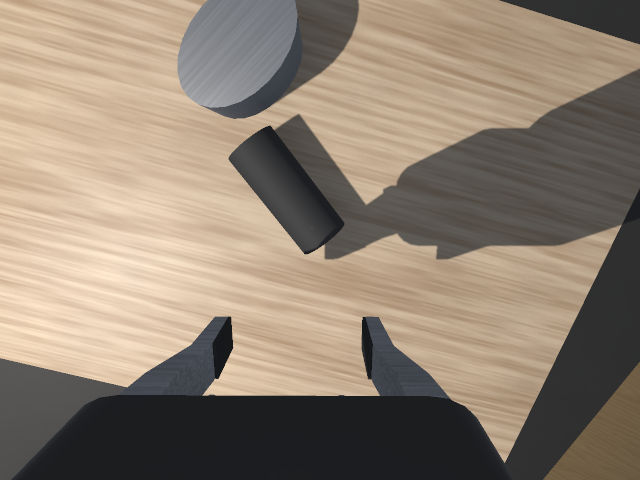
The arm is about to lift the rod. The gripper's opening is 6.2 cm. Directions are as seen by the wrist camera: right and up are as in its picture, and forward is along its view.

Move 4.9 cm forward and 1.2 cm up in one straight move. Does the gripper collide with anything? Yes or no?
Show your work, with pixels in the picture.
Path of the gripper's tip: [297, 332] to [302, 291]
Height above the table: 7.2 cm to 2.2 cm
Nothing is in the way.
Answer: No
